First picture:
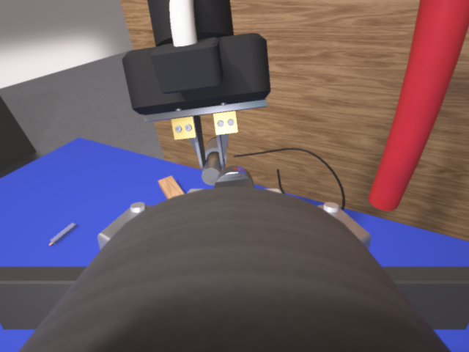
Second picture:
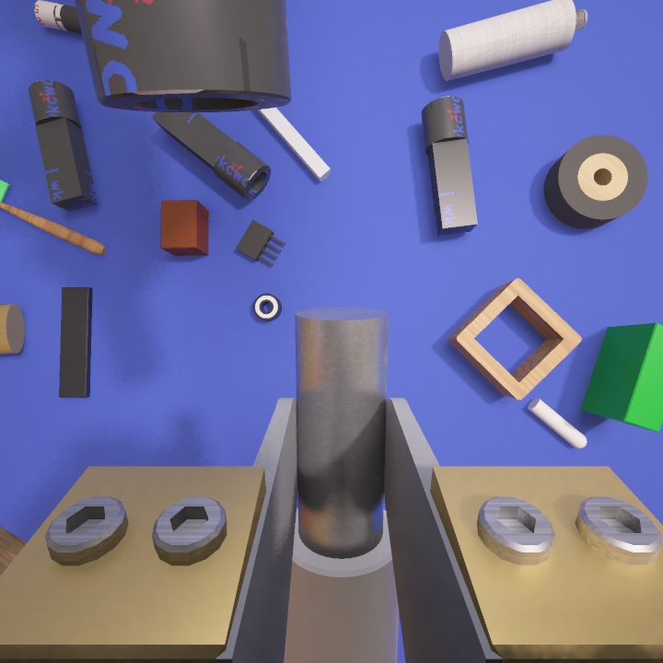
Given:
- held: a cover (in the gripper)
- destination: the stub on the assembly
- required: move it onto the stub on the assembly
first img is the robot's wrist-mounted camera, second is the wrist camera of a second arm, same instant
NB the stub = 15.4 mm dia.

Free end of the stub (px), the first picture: (211, 176)
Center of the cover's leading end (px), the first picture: (234, 183)
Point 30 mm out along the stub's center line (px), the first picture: (207, 195)
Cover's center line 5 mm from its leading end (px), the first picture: (234, 185)
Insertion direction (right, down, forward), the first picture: [0.00, -0.42, 0.91]
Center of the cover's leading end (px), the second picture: (200, 104)
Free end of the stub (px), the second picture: (341, 313)
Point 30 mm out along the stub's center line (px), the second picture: (342, 117)
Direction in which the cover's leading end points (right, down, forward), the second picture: [0.03, 0.91, 0.40]
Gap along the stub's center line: 29.6 mm
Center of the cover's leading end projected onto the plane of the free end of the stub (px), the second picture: (211, 319)
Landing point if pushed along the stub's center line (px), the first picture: (234, 166)

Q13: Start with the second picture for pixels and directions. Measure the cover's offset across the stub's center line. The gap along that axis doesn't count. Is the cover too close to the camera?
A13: Yes.

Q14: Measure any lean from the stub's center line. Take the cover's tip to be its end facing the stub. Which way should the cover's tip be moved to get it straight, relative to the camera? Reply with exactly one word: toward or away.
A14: toward

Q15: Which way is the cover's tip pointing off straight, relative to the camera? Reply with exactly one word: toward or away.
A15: away

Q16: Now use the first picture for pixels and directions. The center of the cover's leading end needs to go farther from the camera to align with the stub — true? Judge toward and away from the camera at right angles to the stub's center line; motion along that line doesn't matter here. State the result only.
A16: Yes

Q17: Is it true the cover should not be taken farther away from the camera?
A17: No
